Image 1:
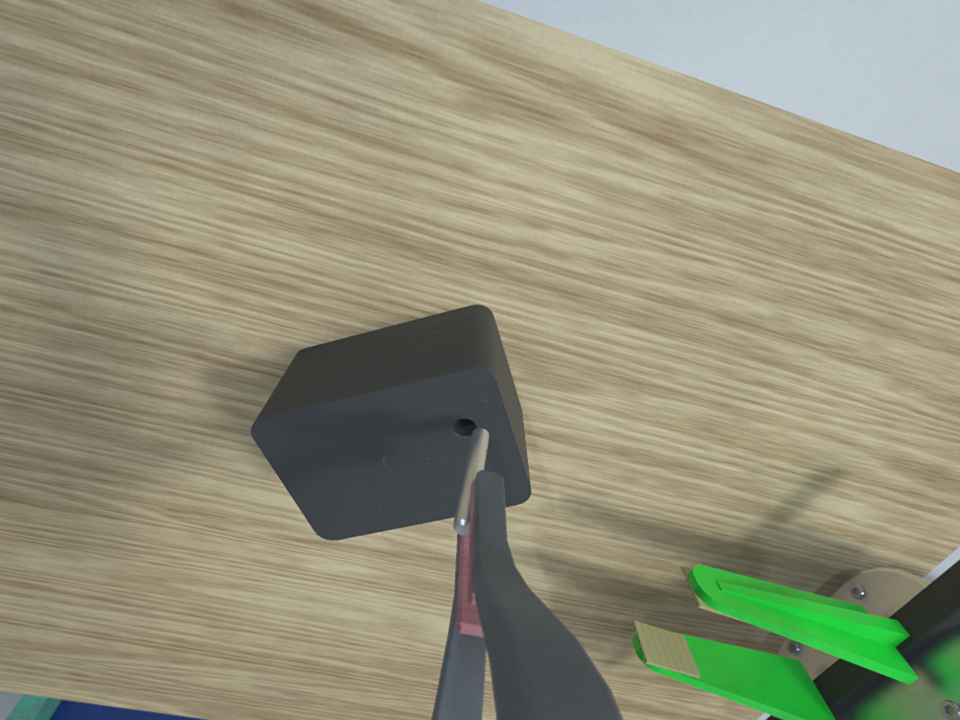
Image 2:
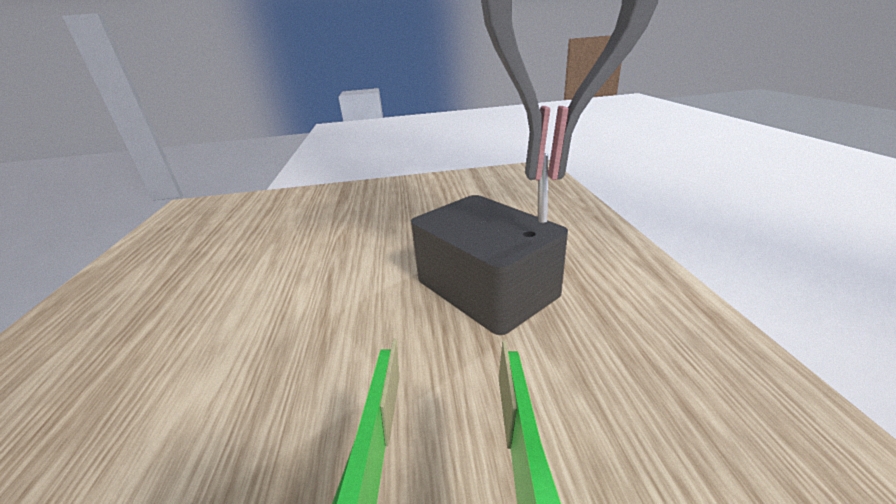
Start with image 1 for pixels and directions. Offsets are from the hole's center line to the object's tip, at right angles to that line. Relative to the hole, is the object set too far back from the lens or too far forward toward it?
Too far forward toward the lens, 3.8 mm.
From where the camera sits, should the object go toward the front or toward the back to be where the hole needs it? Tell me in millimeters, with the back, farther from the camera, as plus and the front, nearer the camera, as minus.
+3.8 mm
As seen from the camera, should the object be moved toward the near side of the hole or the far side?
far
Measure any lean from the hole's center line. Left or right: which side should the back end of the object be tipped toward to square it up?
Right
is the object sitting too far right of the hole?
yes
